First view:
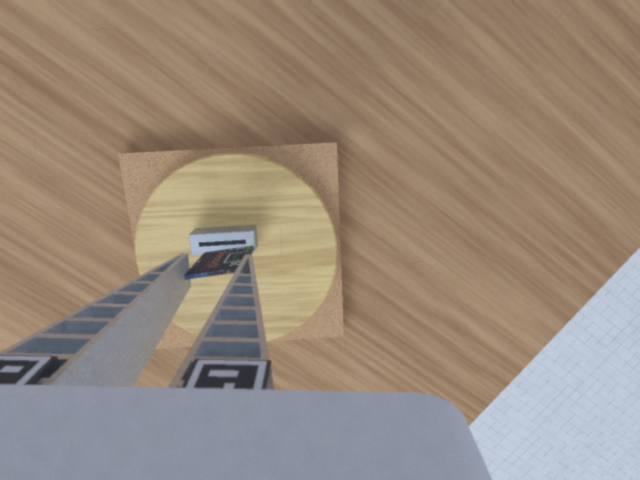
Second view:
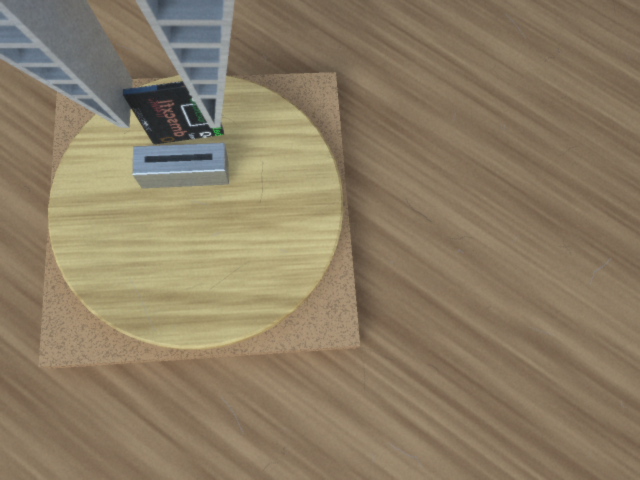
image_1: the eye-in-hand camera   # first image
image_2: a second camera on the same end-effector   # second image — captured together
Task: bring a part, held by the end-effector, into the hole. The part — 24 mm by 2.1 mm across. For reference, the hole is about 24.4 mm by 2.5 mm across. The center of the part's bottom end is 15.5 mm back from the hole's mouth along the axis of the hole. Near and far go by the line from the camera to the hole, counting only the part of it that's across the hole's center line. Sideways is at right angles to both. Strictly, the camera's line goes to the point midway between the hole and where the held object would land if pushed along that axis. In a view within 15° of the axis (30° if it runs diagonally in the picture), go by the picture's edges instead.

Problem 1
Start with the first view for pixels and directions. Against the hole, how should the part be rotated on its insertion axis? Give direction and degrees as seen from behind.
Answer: Clockwise 5°
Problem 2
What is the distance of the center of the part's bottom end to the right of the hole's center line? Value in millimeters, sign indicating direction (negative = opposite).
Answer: +6.3
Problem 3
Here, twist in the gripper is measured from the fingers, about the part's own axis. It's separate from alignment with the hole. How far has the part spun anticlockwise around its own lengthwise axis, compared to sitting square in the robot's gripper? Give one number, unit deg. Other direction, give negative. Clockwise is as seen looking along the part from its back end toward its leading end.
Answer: +9
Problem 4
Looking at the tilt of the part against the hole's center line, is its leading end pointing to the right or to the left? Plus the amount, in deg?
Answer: 2 degrees right
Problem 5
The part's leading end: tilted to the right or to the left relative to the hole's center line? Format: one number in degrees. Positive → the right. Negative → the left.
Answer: +2
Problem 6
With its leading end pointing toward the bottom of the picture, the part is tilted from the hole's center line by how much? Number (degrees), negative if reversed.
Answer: 0
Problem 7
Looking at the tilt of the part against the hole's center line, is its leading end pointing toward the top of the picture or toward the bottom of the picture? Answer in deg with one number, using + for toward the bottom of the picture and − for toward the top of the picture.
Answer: 0
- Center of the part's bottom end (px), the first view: [229, 250]
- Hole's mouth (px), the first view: [222, 243]
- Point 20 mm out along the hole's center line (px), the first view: [214, 254]
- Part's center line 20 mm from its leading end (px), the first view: [220, 264]
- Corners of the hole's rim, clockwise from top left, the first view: [198, 242], [245, 239], [246, 244], [198, 246]
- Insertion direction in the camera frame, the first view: [-0.05, -0.26, 0.96]
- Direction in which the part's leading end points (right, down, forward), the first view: [-0.01, -0.27, 0.96]
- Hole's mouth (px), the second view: [178, 158]
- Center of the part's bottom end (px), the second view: [188, 137]
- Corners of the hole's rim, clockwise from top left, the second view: [144, 156], [212, 153], [212, 159], [144, 162]
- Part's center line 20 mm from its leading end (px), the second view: [174, 107]
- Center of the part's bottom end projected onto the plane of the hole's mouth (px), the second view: [196, 156]
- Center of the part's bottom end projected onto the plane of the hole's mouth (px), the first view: [234, 241]
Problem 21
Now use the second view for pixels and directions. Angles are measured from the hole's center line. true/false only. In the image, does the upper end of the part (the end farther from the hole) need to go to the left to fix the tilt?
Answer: false
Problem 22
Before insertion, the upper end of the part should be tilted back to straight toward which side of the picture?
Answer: Right
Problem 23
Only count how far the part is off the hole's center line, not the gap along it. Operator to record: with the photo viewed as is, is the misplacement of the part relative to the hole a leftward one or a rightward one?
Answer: Rightward
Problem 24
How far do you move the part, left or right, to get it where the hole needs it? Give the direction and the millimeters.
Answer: 6.0 mm left
